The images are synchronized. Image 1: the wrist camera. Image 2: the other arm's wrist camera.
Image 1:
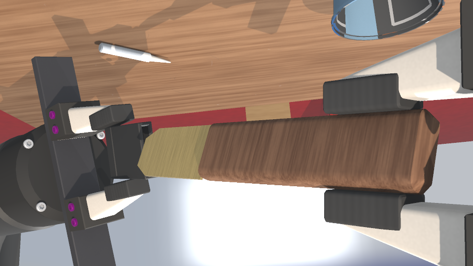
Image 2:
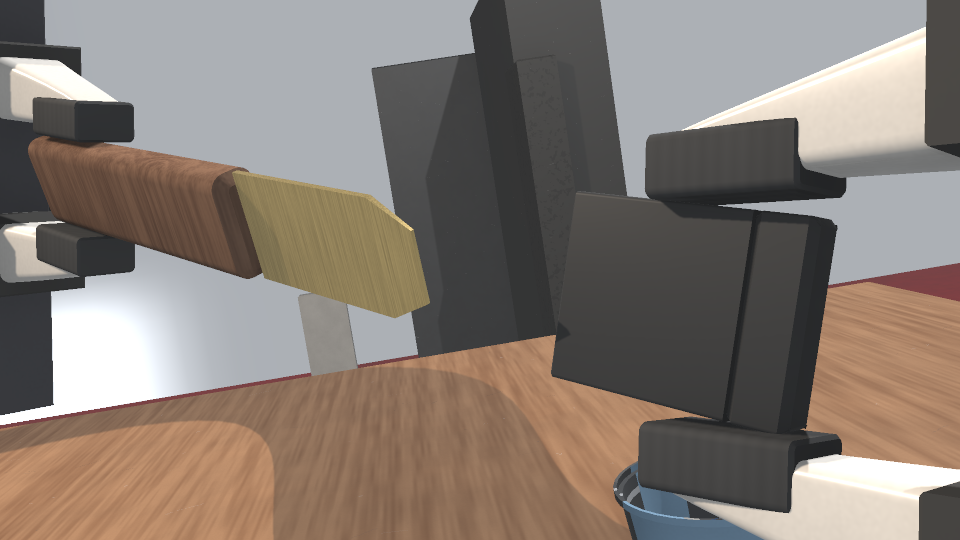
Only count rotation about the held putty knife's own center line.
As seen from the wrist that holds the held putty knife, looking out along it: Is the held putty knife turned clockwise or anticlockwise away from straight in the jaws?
Clockwise
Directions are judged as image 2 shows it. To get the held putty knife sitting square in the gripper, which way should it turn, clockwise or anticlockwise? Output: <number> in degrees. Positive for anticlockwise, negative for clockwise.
-20.2
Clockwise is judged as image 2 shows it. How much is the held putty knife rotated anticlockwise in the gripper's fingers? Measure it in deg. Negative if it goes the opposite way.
+20.2
